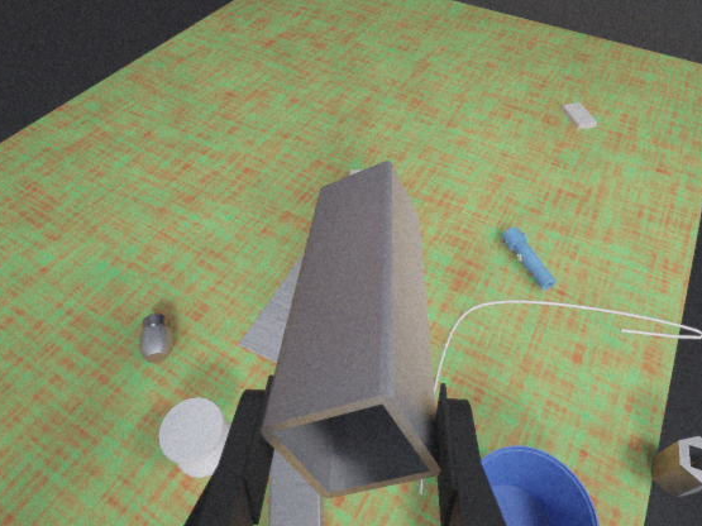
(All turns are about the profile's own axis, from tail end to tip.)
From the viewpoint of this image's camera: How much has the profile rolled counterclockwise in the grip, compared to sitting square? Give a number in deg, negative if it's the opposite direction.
+26
